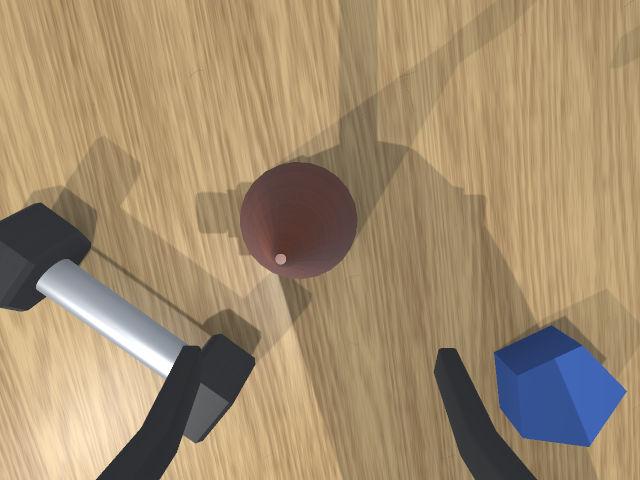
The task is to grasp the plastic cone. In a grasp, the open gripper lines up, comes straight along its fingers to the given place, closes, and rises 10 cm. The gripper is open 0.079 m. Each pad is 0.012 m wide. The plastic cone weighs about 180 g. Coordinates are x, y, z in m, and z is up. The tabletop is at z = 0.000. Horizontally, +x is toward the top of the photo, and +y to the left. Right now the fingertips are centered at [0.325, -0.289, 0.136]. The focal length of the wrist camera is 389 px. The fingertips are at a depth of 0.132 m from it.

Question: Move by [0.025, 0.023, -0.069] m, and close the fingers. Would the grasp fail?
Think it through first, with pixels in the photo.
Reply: Open fingertips: [196, 248] and [353, 249]
Their height above the table: 0.066 m
Way in: clear.
The fingers overlap it by 0.026 m from their tips.
Width at the pads: 0.035 m
Once gripped, the pads press on it about 20° from head-on.
Weight: about 180 g
Center of mass: [295, 228]
The pads can hold that.
Answer: No
